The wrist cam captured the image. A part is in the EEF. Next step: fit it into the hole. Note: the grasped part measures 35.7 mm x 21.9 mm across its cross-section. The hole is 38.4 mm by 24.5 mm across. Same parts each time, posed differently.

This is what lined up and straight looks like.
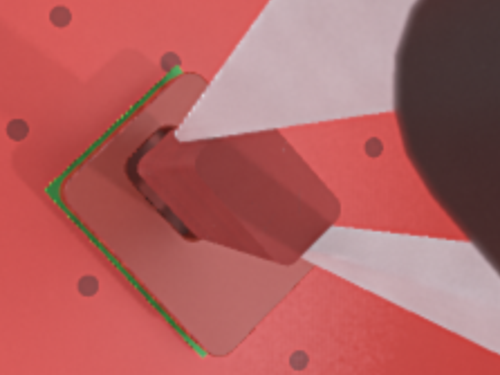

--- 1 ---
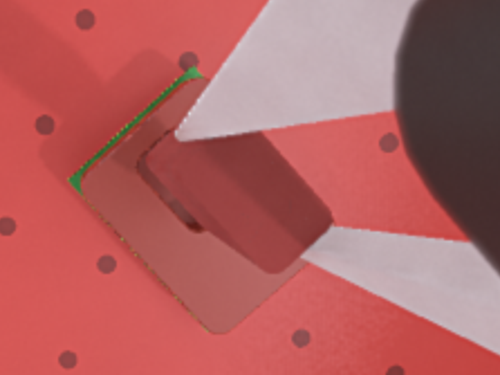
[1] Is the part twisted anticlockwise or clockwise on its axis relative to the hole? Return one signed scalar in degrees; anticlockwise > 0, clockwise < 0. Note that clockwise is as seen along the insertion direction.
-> 0
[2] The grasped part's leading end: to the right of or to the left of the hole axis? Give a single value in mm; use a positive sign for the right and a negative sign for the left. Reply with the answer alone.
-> -2
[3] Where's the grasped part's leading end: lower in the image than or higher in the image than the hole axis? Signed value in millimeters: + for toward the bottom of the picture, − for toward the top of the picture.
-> -5
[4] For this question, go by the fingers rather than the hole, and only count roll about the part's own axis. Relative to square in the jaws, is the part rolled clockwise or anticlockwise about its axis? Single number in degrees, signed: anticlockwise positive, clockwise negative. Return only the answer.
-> 0
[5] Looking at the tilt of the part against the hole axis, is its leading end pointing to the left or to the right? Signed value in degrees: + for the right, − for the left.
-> -2

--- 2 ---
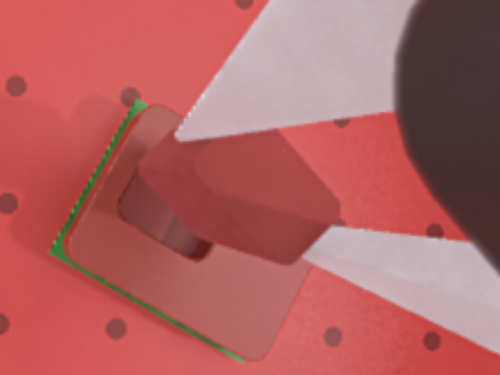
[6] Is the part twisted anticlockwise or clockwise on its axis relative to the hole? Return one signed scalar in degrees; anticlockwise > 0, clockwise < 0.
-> -16
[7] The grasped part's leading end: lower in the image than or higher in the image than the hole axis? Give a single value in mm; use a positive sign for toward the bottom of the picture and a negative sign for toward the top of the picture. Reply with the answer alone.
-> -9
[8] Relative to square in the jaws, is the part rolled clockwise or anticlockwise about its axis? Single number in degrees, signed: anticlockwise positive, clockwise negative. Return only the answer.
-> 0
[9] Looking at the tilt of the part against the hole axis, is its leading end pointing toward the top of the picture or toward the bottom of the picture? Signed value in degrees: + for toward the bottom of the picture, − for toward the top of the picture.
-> -4
